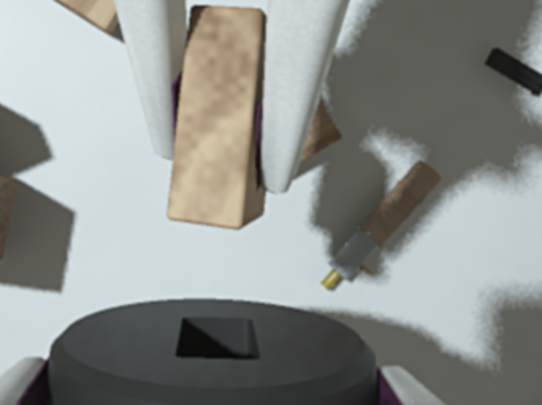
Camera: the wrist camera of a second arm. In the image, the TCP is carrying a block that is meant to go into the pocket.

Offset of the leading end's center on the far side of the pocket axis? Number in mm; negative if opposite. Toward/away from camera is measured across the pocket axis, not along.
-6

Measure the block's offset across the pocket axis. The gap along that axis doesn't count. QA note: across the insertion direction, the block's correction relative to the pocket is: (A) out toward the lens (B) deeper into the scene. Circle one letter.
B

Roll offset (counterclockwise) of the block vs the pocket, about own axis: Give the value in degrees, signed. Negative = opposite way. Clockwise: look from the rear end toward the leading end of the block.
-13

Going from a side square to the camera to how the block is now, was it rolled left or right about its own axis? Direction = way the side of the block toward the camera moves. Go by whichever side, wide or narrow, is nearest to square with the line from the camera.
left

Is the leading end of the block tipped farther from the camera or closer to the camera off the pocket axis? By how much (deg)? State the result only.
farther, 1°

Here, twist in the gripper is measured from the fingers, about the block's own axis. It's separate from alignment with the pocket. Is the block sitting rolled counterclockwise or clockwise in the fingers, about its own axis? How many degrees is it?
counterclockwise, 5°

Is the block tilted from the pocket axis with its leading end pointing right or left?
left

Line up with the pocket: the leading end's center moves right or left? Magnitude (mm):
0 mm
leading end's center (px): (218, 218)
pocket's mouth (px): (217, 336)
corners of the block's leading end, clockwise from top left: (168, 220), (203, 208), (260, 217), (238, 230)
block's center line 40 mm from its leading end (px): (236, 51)
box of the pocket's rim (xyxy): [174, 316, 261, 360]
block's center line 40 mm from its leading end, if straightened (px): (221, 50)
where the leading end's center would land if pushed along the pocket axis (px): (217, 343)
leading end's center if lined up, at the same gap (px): (219, 215)
